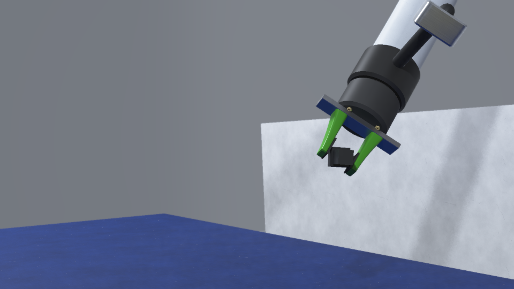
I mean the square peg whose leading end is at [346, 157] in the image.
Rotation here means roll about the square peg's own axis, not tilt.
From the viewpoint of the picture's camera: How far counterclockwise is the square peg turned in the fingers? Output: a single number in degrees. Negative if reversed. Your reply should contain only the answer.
30
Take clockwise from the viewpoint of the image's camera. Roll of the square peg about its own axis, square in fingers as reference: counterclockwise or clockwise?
Counterclockwise
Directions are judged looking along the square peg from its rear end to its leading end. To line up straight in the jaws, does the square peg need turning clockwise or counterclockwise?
Counterclockwise
